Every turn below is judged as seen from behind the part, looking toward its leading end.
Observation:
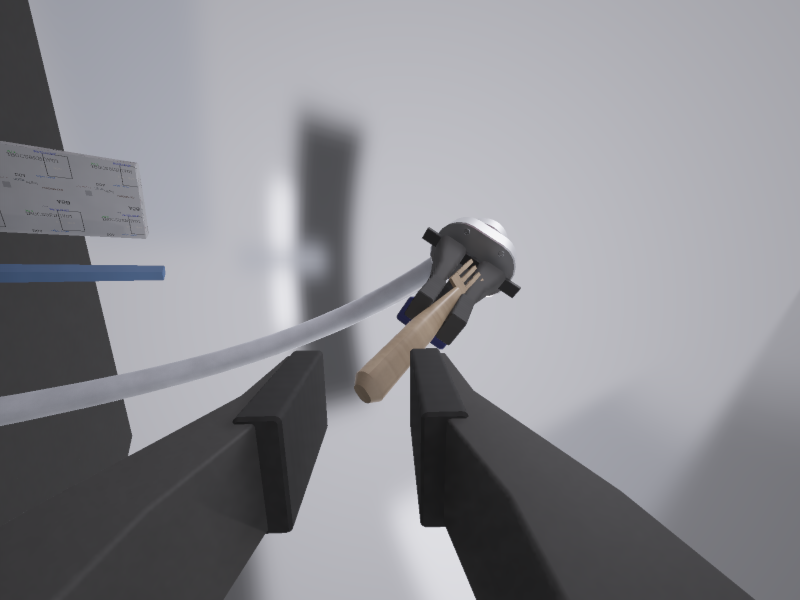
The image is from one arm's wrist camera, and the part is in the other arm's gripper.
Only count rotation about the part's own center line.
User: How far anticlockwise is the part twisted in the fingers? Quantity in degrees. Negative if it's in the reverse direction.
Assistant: 26
